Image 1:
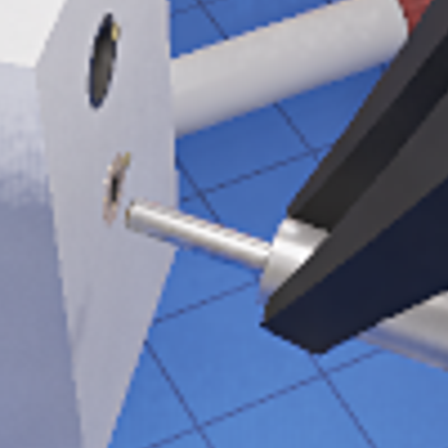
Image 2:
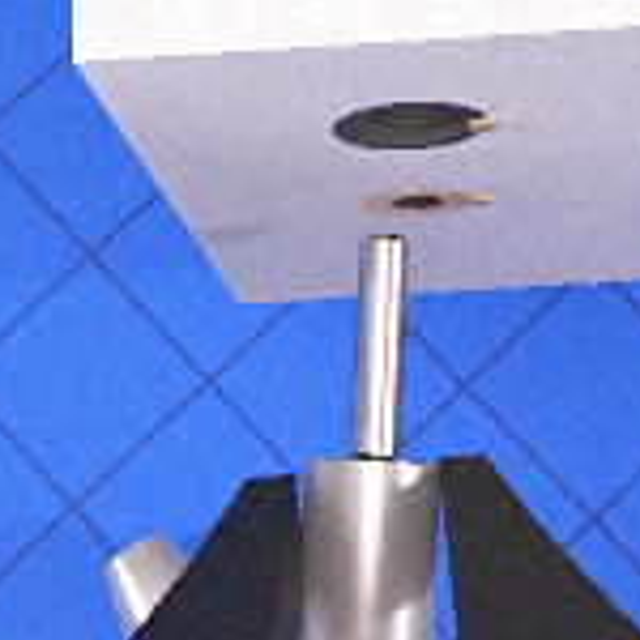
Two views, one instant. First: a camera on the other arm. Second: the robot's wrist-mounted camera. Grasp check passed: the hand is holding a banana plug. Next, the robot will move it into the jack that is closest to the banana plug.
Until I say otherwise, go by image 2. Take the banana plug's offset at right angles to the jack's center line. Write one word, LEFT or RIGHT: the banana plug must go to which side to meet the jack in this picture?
RIGHT
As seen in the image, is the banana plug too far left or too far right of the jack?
Too far left
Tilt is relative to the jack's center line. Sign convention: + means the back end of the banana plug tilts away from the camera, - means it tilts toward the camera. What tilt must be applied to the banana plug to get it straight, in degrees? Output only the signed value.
-7
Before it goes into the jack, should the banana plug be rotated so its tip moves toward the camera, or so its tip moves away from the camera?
It should be rotated so its tip moves away from the camera.
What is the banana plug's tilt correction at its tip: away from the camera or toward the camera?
The tip needs 7° away from the camera.
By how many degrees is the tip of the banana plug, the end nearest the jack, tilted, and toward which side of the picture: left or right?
6° to the right
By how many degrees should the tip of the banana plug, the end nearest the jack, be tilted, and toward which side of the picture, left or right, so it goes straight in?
6° to the left
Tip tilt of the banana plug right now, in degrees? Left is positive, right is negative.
-6°
